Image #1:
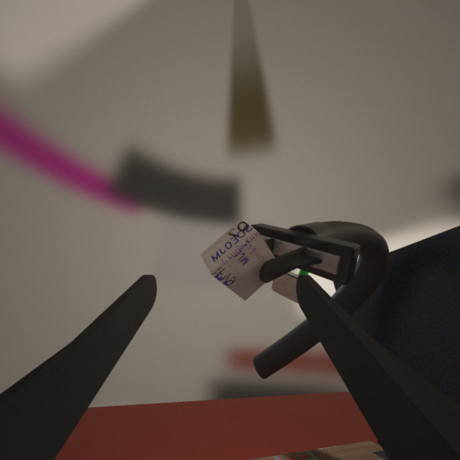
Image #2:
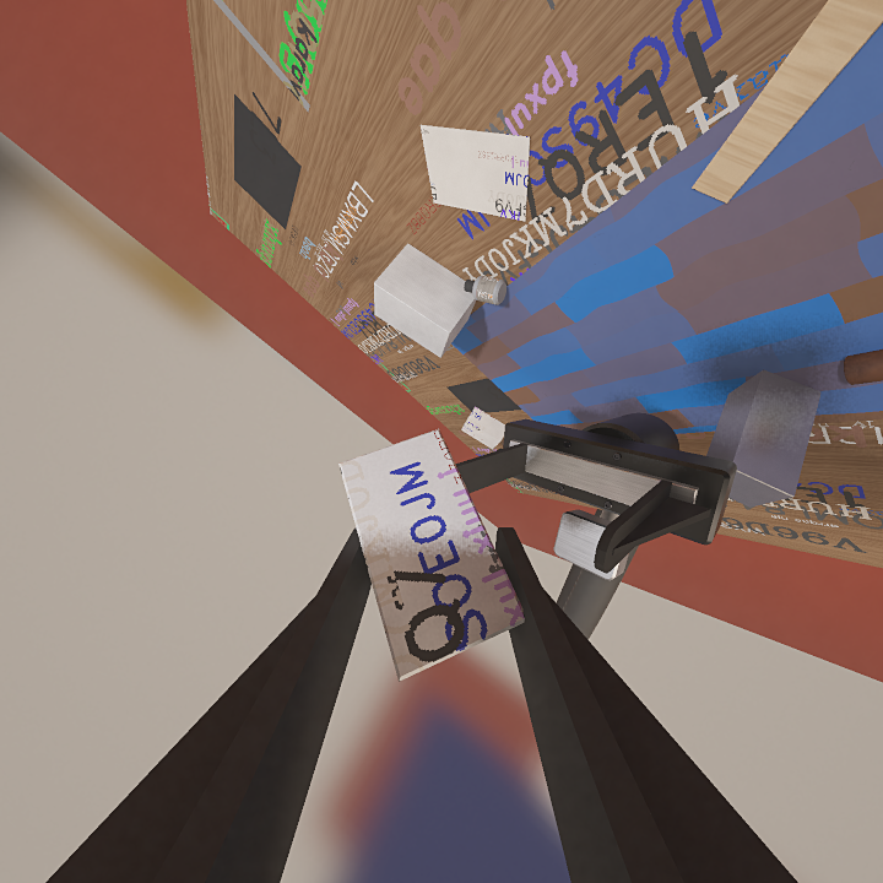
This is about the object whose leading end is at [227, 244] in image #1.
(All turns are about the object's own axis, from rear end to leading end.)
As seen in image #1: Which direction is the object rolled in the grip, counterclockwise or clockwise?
Clockwise

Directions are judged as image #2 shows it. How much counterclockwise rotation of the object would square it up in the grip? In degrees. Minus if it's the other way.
-21.7

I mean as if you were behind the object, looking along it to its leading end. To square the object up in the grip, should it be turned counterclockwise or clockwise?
Clockwise

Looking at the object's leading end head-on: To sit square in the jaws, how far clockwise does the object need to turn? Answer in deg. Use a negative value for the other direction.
-21.7
